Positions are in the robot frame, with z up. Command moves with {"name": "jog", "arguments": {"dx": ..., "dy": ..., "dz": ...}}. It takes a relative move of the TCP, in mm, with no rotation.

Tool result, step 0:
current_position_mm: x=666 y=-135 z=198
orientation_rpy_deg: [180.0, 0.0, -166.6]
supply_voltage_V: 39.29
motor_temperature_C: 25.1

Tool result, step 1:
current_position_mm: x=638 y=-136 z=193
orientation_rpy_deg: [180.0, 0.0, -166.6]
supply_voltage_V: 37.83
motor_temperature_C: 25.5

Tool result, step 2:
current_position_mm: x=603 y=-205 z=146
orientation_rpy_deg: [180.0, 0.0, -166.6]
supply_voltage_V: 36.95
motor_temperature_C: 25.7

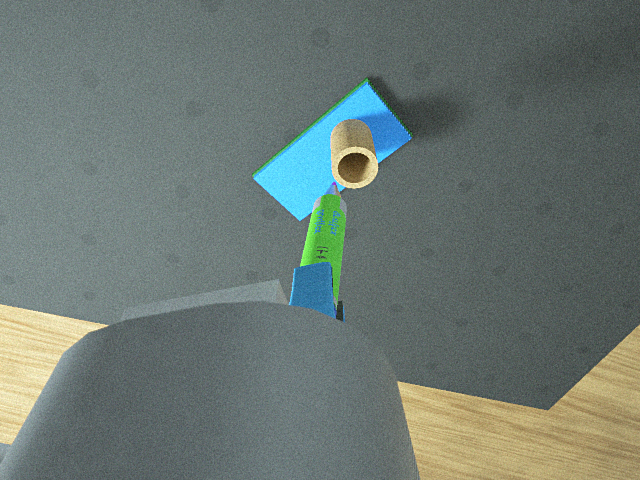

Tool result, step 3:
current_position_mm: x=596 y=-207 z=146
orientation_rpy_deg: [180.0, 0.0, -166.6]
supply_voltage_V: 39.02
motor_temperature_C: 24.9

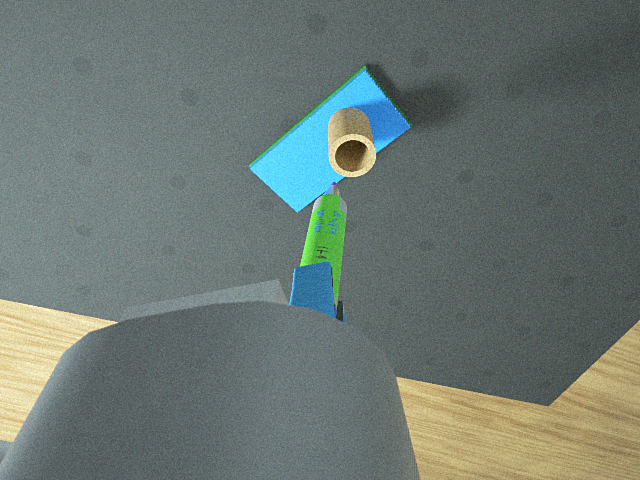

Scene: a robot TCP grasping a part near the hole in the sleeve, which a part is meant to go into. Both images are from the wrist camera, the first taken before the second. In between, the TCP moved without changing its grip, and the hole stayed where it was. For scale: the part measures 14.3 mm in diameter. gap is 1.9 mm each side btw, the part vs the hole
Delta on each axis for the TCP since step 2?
x=-7 y=-2 z=0
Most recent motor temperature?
24.9 C
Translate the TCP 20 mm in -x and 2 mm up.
{"name": "jog", "arguments": {"dx": -20, "dy": 0, "dz": 2}}
